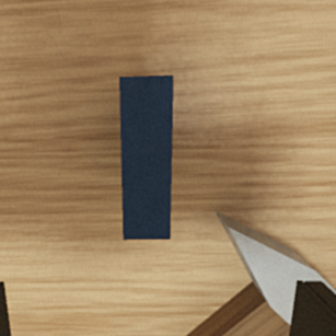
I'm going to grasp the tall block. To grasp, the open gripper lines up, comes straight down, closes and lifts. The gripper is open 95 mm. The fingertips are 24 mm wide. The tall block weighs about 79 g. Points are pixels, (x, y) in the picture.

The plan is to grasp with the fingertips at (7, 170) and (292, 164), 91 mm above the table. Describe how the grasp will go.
The fingers miss it, and close on air.
